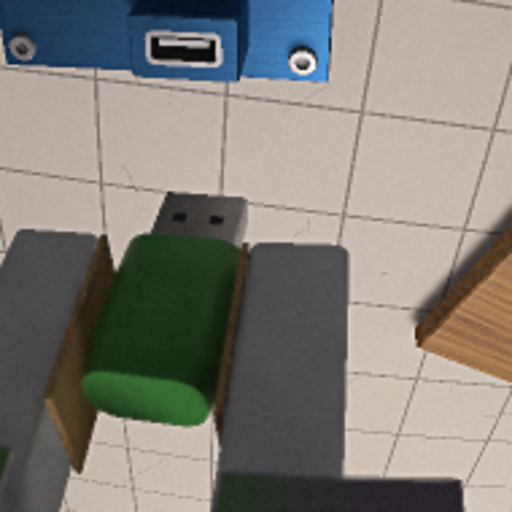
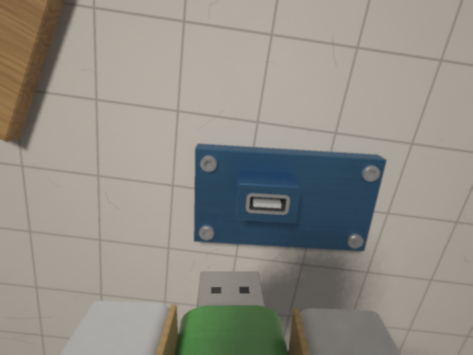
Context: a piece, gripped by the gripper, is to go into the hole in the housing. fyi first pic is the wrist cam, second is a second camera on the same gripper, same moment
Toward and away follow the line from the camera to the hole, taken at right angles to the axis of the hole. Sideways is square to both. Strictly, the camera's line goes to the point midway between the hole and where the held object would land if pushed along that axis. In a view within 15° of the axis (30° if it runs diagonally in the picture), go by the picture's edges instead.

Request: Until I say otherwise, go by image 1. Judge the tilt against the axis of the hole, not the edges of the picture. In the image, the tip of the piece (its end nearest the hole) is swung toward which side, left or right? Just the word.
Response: right
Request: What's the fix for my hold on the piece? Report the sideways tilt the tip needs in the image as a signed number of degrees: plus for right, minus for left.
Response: -3°
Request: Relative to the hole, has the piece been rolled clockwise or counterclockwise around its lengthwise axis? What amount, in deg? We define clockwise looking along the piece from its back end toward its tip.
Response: counterclockwise, 2 degrees
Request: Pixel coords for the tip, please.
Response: [207, 205]
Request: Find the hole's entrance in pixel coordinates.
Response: [183, 49]
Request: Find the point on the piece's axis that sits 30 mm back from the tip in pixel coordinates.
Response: [155, 364]
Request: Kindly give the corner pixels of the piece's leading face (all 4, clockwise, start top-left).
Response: [166, 190], [247, 196], [248, 220], [169, 214]
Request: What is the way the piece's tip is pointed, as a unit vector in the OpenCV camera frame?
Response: [0.09, -0.56, 0.82]
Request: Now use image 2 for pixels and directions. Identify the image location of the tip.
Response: [229, 279]
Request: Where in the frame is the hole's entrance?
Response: [267, 204]
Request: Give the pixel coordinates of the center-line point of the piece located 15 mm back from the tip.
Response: [231, 342]
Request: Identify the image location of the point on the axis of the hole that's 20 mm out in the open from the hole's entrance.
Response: [274, 234]
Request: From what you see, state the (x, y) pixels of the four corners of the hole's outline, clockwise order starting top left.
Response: [250, 196], [286, 198], [285, 211], [248, 209]
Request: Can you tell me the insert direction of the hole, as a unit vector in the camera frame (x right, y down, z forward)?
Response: [0.01, -0.34, 0.94]
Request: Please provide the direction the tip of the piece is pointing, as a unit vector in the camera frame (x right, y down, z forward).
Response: [-0.04, -0.35, 0.94]
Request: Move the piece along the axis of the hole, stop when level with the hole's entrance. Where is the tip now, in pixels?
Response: [233, 196]
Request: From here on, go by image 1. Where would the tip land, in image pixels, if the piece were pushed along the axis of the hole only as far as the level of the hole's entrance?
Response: [246, 61]
